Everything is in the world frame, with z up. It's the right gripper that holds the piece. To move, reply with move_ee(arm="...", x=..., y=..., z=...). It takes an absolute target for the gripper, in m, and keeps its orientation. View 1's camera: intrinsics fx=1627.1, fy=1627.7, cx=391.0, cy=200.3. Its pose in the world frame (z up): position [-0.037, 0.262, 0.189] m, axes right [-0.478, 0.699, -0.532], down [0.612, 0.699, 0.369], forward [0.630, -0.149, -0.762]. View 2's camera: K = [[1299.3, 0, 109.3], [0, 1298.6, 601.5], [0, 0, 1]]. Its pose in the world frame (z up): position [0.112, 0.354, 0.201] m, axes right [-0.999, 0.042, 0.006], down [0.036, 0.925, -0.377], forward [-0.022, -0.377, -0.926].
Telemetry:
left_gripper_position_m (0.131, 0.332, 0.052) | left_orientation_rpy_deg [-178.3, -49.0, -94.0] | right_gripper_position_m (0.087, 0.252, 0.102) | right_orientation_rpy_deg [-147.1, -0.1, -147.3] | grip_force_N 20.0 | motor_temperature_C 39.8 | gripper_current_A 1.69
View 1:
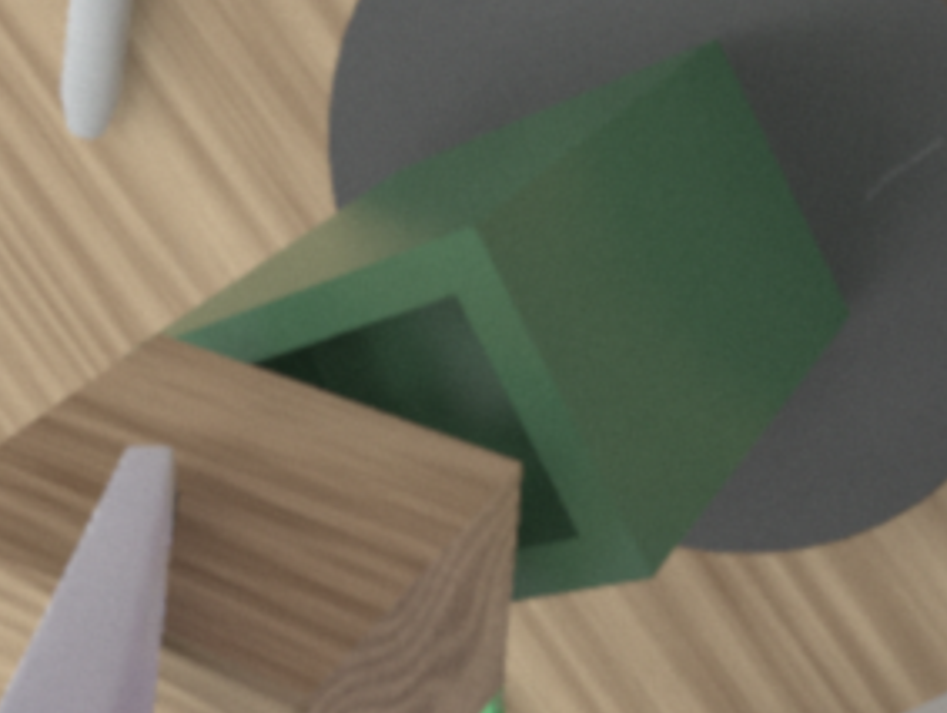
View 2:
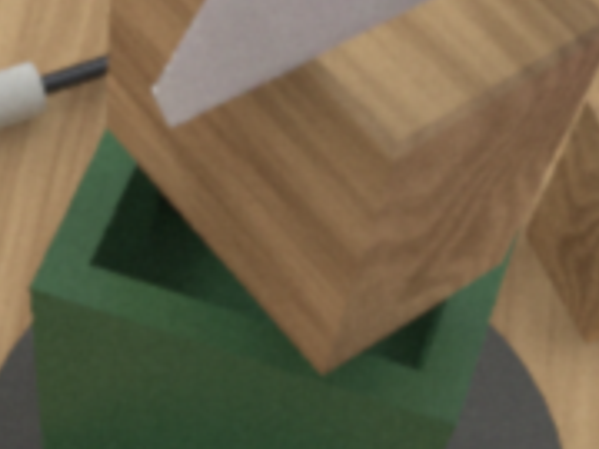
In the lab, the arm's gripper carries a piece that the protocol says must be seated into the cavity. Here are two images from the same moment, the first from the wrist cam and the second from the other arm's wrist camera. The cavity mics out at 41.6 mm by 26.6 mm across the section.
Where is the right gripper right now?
(0.087, 0.252, 0.102)
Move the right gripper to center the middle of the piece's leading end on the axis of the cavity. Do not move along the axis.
move_ee(arm="right", x=0.087, y=0.251, z=0.102)
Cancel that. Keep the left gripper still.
move_ee(arm="left", x=0.131, y=0.332, z=0.052)
